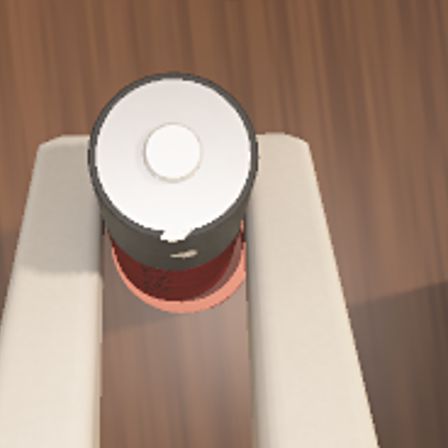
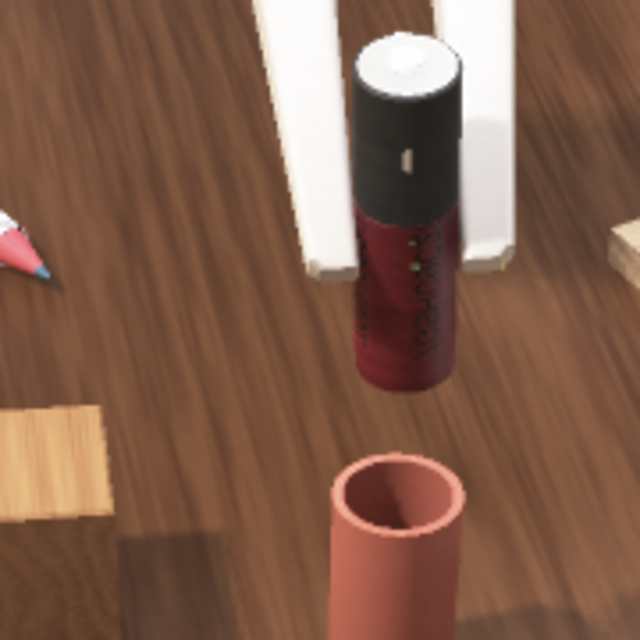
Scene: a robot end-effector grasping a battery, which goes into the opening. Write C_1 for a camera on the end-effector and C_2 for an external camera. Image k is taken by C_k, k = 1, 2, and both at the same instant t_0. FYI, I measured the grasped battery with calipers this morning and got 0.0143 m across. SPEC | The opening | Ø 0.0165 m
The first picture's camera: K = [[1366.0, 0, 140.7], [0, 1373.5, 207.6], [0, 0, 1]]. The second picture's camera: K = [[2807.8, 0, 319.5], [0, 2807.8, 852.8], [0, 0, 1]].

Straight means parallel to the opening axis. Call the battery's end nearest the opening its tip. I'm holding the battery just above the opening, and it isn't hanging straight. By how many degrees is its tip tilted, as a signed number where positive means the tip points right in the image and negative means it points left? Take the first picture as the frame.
-2°
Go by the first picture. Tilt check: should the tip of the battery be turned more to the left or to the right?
right
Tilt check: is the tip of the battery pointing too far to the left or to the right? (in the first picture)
left
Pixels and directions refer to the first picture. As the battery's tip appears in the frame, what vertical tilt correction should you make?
Tip tilted up
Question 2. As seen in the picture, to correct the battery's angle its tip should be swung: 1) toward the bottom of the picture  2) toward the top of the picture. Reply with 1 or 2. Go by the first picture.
2
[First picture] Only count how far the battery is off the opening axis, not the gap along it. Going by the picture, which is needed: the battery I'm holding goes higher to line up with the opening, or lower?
higher
